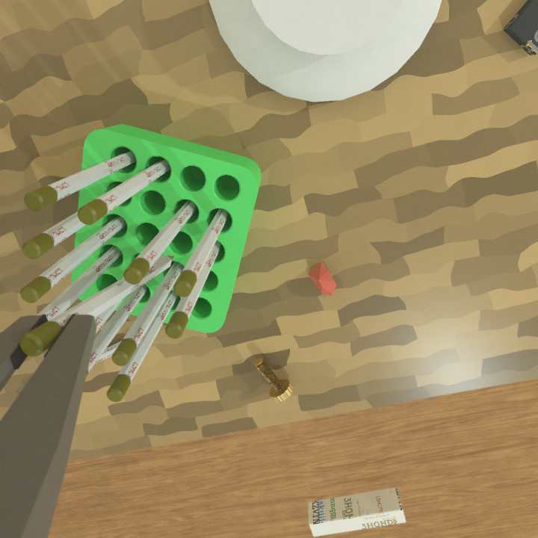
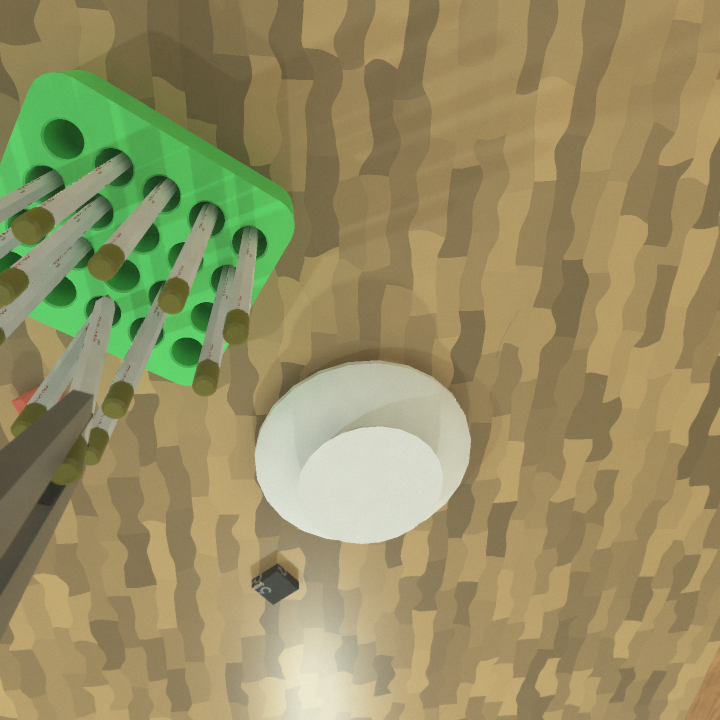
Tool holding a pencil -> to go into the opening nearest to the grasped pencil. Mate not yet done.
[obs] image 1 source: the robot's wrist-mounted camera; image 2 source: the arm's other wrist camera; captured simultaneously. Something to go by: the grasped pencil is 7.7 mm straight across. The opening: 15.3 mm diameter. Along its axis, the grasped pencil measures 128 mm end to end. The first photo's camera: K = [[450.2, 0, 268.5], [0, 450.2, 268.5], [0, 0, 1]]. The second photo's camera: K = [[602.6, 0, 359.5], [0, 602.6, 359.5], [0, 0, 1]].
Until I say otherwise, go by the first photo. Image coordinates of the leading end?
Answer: (173, 256)

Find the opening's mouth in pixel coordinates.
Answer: (180, 243)

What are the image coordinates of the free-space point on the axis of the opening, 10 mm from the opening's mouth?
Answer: (176, 248)

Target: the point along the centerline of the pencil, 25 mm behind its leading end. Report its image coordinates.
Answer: (157, 266)

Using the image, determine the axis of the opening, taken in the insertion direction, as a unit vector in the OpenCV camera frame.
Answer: [0.05, -0.38, 0.92]

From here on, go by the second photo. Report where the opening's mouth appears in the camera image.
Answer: (121, 275)

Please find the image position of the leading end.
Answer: (108, 295)

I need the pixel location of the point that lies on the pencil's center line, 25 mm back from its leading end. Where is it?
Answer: (102, 316)

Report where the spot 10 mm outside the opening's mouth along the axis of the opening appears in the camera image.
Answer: (116, 282)

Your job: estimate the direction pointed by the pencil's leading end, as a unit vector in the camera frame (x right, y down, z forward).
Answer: [-0.28, -0.41, 0.87]

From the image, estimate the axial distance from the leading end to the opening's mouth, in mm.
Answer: 21.9

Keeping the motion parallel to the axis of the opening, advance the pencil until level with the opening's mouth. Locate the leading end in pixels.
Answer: (120, 277)

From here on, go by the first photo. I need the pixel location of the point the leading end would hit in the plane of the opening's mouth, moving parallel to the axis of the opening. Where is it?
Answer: (182, 243)

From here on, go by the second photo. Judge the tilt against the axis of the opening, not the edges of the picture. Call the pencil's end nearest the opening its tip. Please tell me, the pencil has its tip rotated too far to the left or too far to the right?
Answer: Too far to the left.

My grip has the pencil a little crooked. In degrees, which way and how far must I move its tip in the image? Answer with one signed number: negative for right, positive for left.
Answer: -10°

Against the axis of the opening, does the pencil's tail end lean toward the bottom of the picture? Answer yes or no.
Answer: No

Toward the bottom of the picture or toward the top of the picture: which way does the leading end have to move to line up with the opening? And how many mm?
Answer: 1.1 mm up

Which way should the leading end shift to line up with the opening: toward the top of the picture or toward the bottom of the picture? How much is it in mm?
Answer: 1.1 mm up

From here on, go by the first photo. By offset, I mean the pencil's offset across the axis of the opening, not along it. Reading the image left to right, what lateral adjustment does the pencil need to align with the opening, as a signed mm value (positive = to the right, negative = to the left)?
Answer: -1.2 mm

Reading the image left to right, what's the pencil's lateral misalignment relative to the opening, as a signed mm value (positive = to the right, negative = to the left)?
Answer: +1.2 mm
